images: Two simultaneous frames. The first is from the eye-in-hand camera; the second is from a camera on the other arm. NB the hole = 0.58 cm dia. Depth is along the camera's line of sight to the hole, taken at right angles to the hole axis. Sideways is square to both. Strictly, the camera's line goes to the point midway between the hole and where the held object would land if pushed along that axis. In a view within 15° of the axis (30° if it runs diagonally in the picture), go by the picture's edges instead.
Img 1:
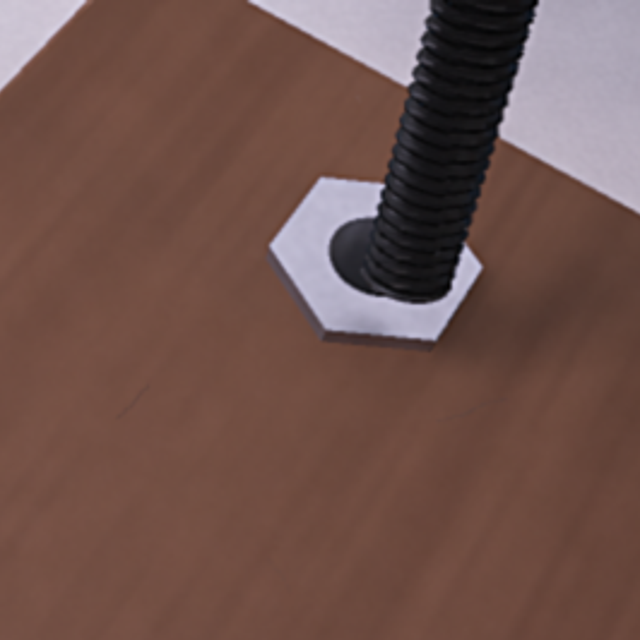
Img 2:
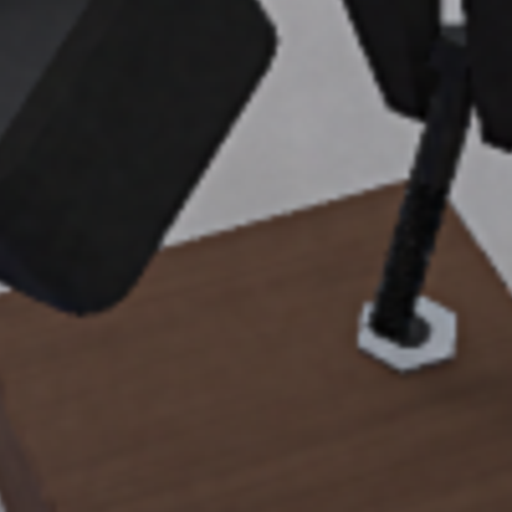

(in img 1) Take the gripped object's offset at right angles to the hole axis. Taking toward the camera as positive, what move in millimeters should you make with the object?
-4.3 mm
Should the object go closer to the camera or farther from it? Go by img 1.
Farther
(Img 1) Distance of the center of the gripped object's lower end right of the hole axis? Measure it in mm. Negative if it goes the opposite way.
2.0
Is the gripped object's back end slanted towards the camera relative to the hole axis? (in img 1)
no
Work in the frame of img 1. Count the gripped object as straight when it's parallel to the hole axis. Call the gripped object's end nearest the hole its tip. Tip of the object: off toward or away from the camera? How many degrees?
Toward, 20°
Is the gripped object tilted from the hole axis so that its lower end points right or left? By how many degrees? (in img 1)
right, 8°
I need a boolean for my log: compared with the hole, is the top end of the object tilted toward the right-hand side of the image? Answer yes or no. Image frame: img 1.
no
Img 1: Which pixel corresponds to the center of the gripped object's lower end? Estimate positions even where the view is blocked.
[405, 281]
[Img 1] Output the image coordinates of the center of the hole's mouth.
[376, 256]
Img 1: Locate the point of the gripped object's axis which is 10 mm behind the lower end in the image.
[456, 102]
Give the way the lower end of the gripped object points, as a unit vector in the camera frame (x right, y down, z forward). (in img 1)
[-0.12, 0.72, 0.68]
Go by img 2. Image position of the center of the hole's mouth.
[407, 330]
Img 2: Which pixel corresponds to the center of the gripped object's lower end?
[387, 330]
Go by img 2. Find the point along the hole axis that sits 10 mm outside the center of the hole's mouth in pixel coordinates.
[412, 268]
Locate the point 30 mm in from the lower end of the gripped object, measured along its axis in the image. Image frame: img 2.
[456, 91]
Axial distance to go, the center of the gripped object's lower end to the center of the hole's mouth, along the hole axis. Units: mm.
4.0 mm
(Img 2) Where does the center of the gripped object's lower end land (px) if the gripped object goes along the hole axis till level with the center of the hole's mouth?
[385, 355]
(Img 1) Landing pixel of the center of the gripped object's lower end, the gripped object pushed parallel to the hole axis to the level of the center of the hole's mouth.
[385, 325]
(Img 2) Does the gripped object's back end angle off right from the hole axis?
yes
